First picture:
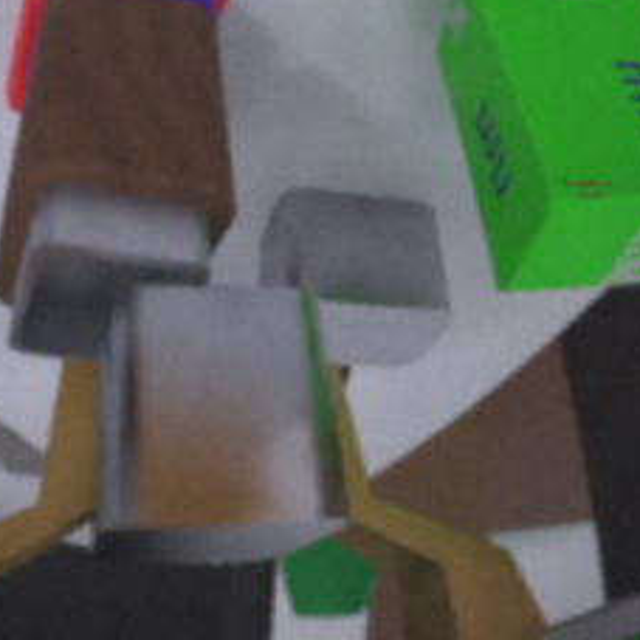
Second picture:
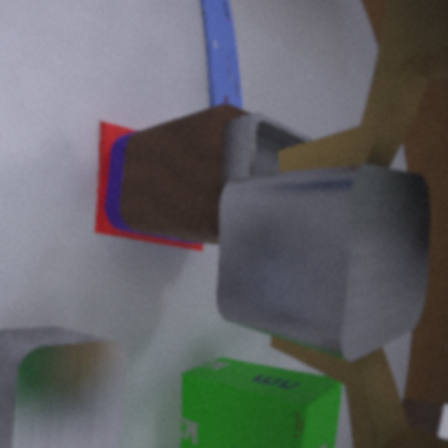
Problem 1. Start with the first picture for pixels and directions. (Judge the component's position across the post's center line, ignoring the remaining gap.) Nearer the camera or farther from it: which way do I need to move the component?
Nearer the camera.
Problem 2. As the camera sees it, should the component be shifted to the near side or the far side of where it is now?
the near side
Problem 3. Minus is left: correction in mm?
-13.9 mm
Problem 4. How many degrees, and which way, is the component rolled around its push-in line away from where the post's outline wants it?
9° counterclockwise.
